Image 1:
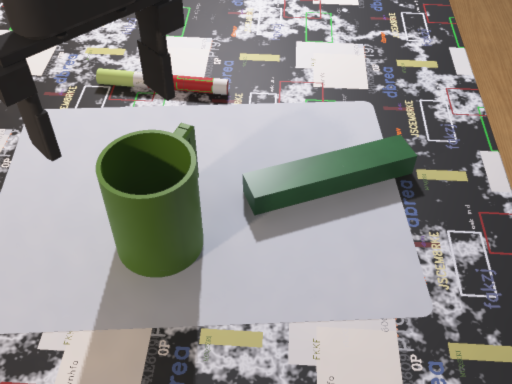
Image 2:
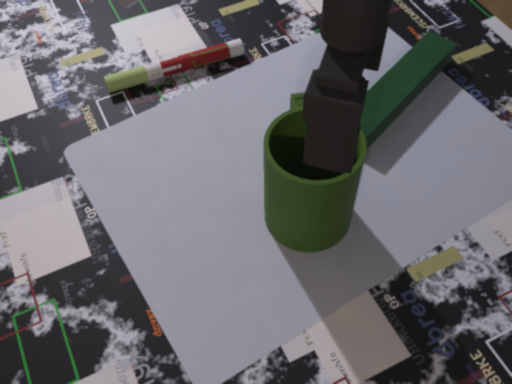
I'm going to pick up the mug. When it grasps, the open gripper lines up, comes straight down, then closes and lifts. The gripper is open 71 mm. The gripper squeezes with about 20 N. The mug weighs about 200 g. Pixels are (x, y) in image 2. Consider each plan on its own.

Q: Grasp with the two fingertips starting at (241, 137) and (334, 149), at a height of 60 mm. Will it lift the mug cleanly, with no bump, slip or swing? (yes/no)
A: no

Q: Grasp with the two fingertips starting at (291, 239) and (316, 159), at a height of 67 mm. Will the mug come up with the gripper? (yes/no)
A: yes

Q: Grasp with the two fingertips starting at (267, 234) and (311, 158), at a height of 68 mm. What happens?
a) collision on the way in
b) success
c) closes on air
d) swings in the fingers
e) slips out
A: b
